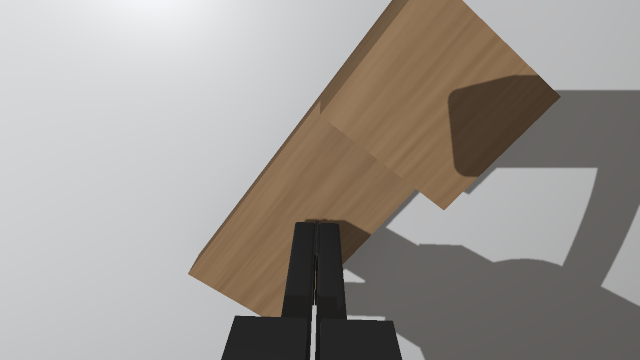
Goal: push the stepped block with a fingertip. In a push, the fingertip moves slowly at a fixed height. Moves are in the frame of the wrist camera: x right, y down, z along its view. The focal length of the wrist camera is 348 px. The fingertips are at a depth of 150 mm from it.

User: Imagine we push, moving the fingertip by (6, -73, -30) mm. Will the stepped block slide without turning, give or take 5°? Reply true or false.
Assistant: false

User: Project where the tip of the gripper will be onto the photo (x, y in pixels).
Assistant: (334, 49)

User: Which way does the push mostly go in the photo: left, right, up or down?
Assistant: up

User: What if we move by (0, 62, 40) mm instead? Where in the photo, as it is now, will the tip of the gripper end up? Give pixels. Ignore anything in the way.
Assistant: (317, 344)

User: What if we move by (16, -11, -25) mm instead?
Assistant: (359, 227)
